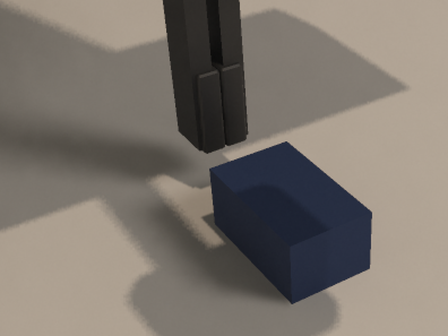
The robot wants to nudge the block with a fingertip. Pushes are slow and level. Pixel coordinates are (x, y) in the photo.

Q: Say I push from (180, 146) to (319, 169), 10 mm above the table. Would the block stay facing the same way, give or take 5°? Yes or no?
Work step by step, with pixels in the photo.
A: In the photo, it goes mostly right.
The center of mass is at (289, 218). Projected to the push's height, it's at (289, 212).
The push's line passes above the center of mass.
Pushing right, above the center of mass, turns it clockwise.
Answer: No
